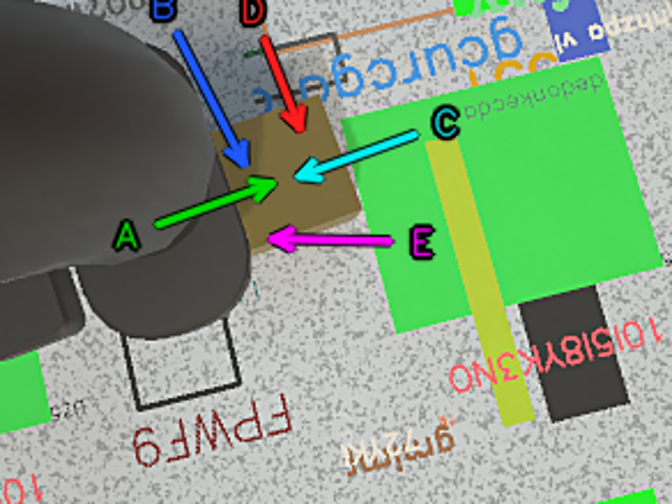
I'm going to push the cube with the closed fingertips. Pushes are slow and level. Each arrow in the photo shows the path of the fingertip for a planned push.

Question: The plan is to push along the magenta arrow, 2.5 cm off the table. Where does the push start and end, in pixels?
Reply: From [389, 241] to [272, 238]

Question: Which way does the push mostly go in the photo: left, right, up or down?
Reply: left

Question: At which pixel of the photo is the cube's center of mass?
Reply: [282, 179]

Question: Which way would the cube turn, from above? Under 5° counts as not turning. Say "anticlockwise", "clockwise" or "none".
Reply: clockwise
